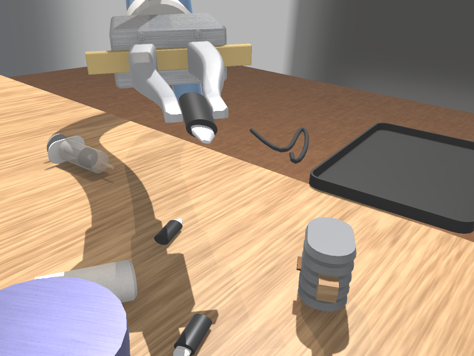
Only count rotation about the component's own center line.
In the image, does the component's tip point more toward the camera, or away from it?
Toward
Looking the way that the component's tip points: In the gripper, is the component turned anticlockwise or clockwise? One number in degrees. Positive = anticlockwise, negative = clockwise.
16
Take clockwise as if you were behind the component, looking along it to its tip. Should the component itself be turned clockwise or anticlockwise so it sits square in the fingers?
Clockwise
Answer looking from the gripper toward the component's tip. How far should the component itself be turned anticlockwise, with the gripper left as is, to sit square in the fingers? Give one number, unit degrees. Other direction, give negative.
-16
